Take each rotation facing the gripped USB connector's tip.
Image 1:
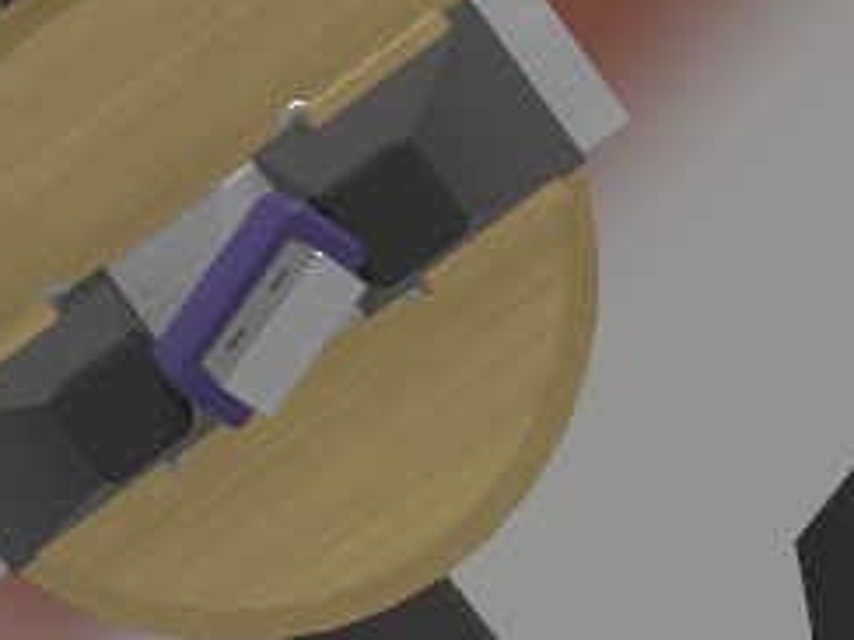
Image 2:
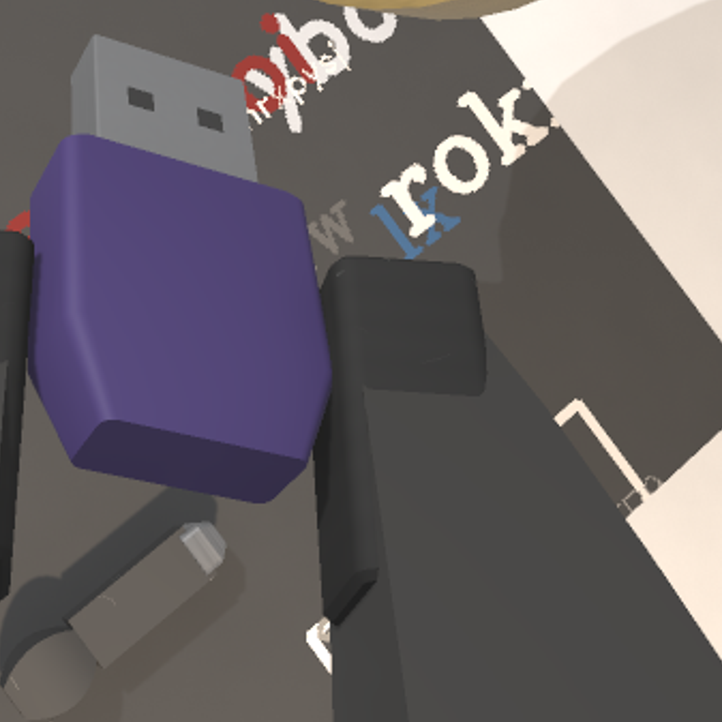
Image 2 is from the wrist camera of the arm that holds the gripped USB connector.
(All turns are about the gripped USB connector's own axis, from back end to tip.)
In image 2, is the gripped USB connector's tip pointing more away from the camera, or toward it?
Away

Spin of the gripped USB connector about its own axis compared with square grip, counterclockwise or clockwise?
Counterclockwise
